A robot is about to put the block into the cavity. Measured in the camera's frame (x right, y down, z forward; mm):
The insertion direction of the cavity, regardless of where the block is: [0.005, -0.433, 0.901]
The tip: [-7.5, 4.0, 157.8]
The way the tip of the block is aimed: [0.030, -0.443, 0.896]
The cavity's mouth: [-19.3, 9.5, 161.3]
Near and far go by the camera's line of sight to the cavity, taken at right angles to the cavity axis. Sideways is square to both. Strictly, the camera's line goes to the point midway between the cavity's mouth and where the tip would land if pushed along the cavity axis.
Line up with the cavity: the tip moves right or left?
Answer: Left

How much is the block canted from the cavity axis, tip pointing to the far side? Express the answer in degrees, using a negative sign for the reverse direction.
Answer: -1

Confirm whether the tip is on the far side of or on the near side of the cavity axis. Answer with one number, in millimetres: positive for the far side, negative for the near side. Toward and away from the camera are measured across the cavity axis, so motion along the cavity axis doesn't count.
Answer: -9

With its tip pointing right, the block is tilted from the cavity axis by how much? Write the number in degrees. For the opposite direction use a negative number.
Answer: +1
